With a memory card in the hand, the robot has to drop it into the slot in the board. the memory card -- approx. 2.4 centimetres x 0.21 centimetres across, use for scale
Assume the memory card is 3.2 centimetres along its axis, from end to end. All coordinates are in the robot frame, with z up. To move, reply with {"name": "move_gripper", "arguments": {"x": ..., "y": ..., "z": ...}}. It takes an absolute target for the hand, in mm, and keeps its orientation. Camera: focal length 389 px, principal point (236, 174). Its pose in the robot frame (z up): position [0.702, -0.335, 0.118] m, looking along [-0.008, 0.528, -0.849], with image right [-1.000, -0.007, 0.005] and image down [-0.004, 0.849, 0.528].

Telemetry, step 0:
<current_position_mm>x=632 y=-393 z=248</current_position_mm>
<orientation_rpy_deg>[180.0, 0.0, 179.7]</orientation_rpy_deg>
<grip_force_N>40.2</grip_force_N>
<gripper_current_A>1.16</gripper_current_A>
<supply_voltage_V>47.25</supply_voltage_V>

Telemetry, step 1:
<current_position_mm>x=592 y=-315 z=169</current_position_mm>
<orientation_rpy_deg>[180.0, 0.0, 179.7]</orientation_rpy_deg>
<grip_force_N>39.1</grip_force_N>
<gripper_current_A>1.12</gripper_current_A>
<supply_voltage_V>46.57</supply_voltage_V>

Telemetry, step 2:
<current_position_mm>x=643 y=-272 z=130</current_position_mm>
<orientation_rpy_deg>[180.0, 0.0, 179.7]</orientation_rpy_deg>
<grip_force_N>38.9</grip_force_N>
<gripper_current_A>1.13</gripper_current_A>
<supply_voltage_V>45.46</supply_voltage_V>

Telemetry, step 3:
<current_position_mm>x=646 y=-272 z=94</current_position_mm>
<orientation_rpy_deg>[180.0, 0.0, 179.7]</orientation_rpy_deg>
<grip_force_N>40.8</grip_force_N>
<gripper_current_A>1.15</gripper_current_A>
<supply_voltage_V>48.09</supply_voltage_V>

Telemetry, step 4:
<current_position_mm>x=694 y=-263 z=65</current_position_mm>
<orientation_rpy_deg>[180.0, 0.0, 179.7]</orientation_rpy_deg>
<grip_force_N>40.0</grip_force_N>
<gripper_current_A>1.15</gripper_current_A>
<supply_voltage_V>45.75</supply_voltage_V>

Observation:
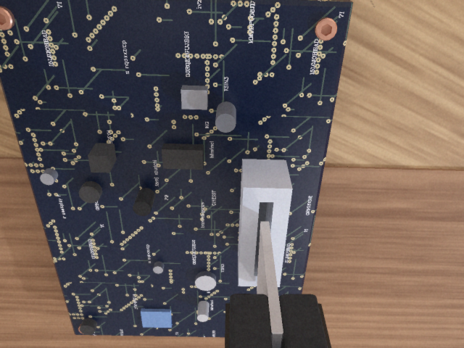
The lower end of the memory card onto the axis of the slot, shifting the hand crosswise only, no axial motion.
{"name": "move_gripper", "arguments": {"x": 694, "y": -267, "z": 65}}

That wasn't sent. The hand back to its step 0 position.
{"name": "move_gripper", "arguments": {"x": 632, "y": -393, "z": 248}}
